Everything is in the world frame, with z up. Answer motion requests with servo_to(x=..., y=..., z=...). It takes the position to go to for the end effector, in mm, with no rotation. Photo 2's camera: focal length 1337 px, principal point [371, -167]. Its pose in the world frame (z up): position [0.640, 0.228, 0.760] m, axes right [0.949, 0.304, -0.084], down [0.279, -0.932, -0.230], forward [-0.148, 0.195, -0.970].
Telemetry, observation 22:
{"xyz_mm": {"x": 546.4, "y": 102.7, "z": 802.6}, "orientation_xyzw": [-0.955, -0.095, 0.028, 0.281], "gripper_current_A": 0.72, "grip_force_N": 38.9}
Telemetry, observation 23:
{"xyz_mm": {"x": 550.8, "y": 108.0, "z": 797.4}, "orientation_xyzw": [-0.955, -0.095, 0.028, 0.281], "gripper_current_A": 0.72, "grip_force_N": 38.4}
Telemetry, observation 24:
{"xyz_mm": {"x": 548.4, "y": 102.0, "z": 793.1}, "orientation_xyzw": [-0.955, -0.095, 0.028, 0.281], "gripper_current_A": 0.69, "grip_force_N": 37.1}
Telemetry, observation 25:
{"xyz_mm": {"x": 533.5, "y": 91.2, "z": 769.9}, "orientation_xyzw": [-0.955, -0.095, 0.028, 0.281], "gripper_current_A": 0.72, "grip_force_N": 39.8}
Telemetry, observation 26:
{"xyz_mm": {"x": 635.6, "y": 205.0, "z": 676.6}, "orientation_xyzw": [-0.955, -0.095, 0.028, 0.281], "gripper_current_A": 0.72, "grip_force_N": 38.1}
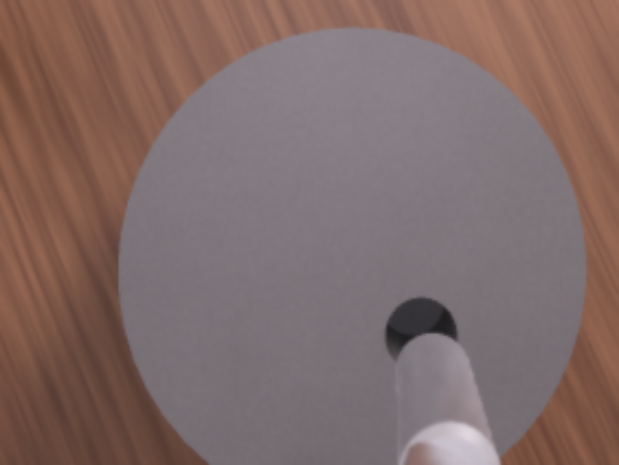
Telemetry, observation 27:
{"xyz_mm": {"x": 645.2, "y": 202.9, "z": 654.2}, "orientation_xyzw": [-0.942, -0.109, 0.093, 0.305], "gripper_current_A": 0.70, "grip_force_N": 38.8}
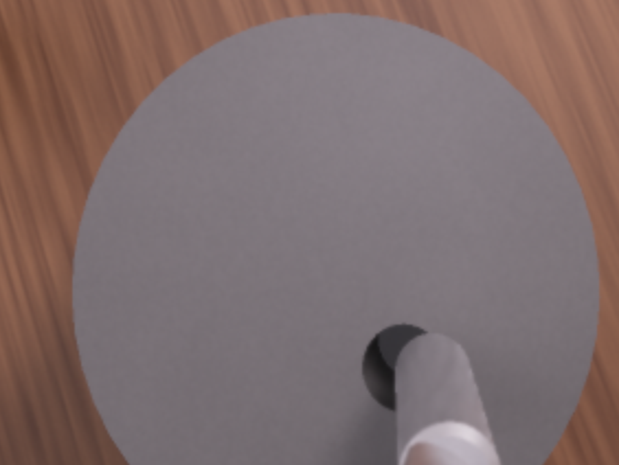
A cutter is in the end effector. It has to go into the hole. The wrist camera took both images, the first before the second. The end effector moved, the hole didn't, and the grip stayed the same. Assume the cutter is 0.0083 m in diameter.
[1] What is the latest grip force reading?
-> 38.8 N

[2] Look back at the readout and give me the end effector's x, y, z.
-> {"x": 645.2, "y": 202.9, "z": 654.2}
